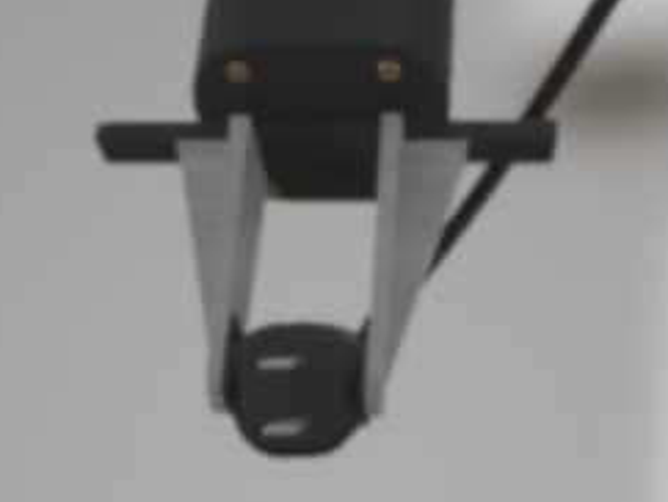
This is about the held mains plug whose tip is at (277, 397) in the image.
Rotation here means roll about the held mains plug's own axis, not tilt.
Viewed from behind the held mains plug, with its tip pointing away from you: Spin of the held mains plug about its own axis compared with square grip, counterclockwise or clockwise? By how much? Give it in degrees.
clockwise, 4 degrees

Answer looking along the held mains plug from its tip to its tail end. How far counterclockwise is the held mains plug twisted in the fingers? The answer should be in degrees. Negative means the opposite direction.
4

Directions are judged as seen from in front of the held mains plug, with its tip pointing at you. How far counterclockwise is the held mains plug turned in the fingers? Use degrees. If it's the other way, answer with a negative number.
4

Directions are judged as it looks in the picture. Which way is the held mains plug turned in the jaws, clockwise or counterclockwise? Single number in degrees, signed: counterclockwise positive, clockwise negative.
4
